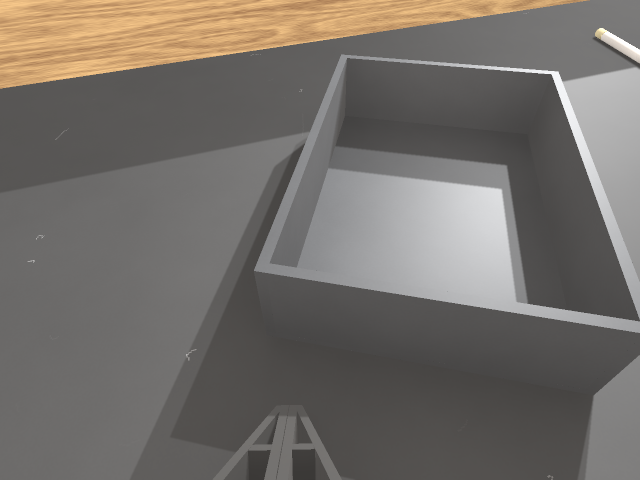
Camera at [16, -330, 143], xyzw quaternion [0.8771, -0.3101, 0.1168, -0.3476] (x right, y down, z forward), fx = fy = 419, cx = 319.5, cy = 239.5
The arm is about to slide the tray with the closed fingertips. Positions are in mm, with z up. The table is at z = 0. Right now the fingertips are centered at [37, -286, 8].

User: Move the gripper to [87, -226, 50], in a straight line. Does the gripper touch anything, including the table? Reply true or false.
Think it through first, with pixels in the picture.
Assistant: Path of the gripper's tip: [289, 426] to [296, 163]
Height above the table: 8 mm to 50 mm
After 33 mm, a finger hits the tray at [304, 299].
Answer: true

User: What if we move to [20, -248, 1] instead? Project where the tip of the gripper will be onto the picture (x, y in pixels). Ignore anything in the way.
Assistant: [190, 377]

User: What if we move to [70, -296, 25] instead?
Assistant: [394, 361]

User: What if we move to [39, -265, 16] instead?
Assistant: [253, 359]

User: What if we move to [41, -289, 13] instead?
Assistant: [304, 420]
